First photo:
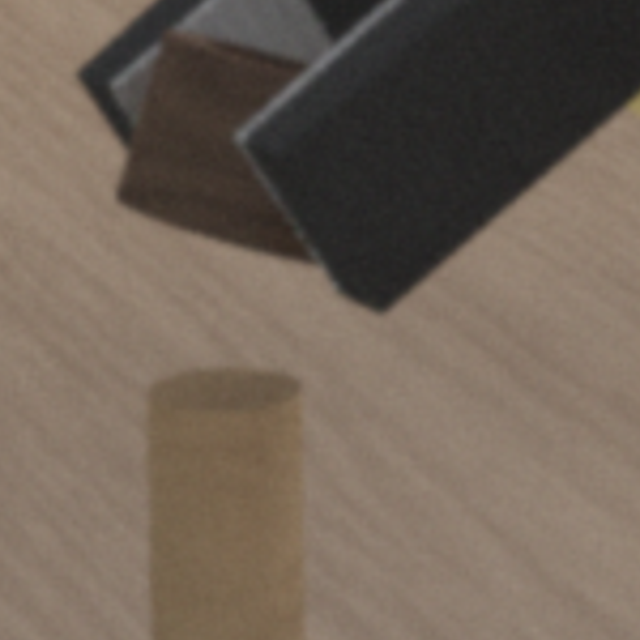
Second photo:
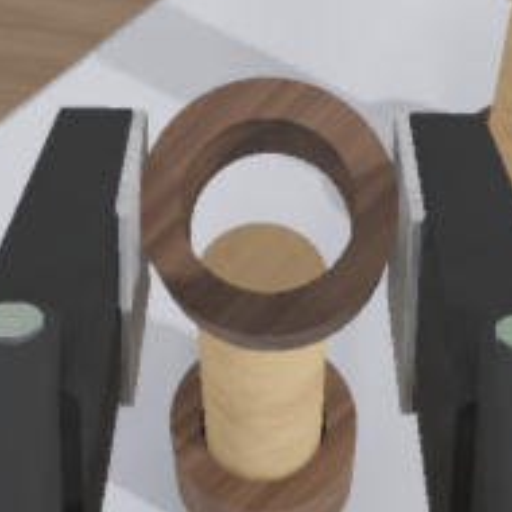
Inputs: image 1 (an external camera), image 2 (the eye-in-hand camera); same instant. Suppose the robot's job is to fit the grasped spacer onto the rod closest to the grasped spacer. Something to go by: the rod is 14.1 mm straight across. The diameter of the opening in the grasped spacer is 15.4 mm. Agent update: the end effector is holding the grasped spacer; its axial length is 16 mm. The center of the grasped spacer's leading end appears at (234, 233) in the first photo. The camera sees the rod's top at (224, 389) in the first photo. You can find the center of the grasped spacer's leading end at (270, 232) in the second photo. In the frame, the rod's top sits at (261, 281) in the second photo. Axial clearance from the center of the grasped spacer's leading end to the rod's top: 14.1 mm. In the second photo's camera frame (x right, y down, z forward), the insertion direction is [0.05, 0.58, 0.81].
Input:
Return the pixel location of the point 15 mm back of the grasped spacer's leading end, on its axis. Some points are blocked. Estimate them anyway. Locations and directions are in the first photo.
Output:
(281, 74)
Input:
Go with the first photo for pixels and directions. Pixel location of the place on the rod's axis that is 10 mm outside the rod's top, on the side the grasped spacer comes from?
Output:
(222, 283)
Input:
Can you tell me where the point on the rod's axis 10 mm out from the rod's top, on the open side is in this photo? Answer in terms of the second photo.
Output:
(260, 235)
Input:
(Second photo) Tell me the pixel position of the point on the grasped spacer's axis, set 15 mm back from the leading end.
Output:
(267, 205)
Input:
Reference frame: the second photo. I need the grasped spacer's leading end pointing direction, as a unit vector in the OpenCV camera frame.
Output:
[0.08, 0.28, 0.96]
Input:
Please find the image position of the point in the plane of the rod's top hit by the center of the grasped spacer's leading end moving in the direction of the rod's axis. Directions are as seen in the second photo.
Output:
(270, 298)
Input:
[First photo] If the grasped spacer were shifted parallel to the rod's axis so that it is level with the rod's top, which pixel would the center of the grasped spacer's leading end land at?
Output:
(237, 383)
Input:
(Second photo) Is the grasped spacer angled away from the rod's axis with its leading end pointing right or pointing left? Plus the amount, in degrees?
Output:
Right, 1 degree
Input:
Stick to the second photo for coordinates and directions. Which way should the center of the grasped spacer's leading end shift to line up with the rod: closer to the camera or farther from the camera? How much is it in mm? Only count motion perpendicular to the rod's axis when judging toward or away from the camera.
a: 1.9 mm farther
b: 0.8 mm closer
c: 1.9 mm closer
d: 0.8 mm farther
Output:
a
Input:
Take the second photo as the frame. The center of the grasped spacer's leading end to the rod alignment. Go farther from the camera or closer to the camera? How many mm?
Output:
Farther, 1.9 mm
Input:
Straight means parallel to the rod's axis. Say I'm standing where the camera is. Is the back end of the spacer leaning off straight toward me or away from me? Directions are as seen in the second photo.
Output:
Toward
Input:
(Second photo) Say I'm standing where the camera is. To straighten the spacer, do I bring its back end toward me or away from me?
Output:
Away
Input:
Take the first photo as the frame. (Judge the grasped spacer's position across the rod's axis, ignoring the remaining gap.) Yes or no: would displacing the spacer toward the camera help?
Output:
Yes
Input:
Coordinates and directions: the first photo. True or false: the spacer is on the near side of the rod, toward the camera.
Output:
False
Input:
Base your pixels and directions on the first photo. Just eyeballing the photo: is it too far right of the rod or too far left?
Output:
It's too far right.
